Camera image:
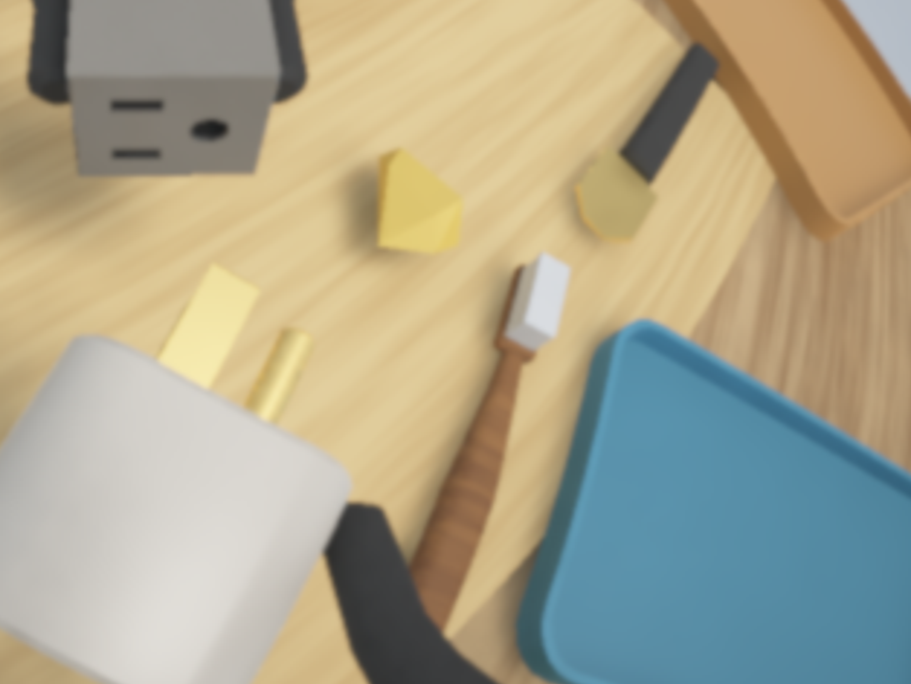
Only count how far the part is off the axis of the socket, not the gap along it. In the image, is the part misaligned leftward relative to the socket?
No
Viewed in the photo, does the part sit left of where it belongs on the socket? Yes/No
No
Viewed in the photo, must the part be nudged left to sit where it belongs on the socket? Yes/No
Yes
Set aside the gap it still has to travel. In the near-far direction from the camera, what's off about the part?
It's too near the camera.
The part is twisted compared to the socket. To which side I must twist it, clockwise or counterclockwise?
Counterclockwise
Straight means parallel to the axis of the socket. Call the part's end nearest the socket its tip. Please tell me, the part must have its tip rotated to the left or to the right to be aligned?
To the left.
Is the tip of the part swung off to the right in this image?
Yes.
